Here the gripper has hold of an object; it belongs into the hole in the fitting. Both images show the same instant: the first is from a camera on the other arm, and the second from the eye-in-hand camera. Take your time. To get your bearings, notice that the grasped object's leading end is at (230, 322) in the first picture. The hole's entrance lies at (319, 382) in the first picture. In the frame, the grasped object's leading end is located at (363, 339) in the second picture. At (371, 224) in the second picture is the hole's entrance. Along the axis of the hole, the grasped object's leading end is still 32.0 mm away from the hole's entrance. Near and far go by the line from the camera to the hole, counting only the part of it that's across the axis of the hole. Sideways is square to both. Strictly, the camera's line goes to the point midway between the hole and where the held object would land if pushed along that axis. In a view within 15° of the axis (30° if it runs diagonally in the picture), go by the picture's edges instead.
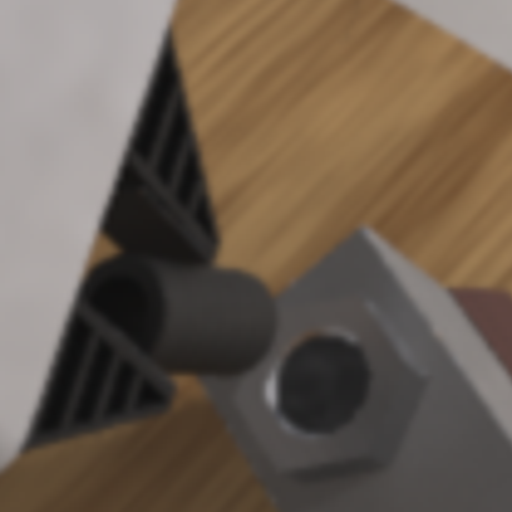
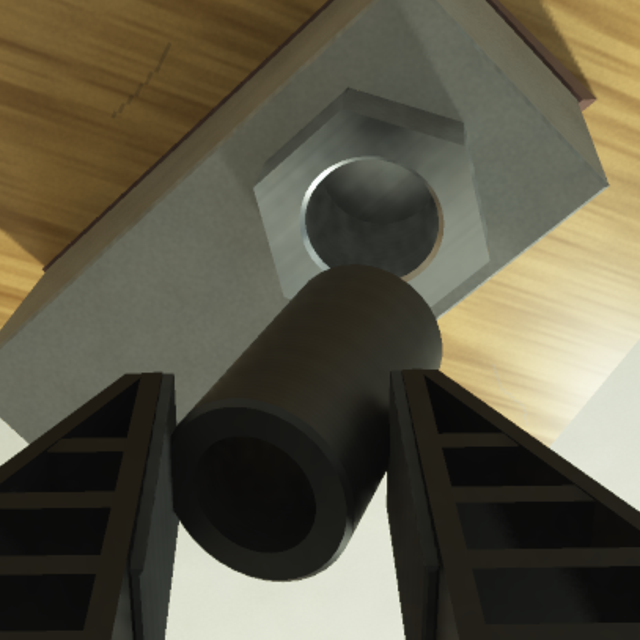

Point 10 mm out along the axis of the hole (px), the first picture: (293, 367)
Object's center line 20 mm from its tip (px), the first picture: (158, 315)
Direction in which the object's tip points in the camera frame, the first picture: [0.40, 0.21, 0.89]
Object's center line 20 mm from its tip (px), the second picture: (297, 433)
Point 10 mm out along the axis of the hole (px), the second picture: (366, 255)
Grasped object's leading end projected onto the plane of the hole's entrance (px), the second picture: (380, 222)
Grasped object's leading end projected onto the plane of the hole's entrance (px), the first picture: (318, 375)

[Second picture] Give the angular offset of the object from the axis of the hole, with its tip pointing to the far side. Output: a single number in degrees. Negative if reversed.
0.8

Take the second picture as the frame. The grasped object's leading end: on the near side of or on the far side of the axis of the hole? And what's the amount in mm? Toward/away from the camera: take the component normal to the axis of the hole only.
0.5 mm to the near side

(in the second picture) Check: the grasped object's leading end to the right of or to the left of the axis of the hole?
Right

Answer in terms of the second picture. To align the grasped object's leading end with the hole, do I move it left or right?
Left

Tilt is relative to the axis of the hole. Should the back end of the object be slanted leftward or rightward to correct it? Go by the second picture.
It should be slanted rightward.

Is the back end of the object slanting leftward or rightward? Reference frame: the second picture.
It slants leftward.

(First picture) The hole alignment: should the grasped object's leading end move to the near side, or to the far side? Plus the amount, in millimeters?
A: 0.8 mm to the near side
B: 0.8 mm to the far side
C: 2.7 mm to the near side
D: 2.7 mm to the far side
A

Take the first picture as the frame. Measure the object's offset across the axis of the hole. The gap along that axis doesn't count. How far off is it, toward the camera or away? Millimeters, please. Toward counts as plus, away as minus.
-0.8 mm
